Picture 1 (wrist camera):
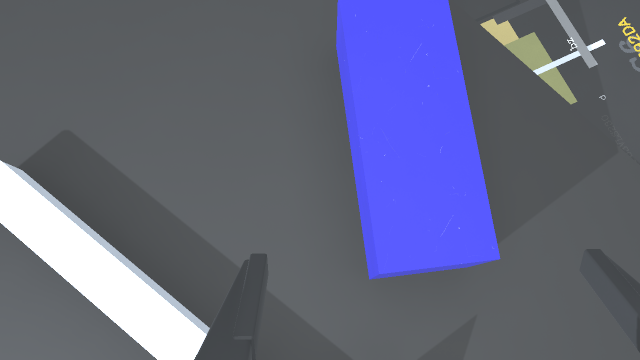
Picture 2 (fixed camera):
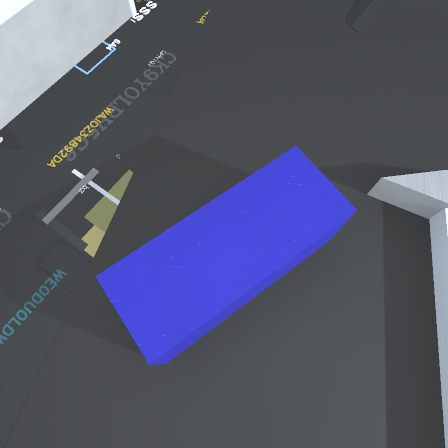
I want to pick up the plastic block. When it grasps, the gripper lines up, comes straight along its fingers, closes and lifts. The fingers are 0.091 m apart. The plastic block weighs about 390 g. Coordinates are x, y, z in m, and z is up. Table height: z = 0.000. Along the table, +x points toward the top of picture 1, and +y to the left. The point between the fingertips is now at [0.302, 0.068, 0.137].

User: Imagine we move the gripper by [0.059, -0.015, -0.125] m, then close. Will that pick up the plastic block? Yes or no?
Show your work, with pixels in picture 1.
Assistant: Open fingertips: [323, 173] and [488, 170]
Their height above the table: 0.013 m
Way in: clear.
The fingers overlap it by 0.058 m from their tips.
Width at the pads: 0.057 m
Once gripped, the pads press on it head-on.
Weight: about 390 g
Center of mass: [405, 135]
The pads can hold that.
Answer: Yes

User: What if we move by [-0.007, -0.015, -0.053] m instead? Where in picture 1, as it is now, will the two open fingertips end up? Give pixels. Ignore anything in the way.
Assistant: [320, 292] and [555, 289]

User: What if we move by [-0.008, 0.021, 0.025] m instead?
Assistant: [169, 289] and [548, 284]
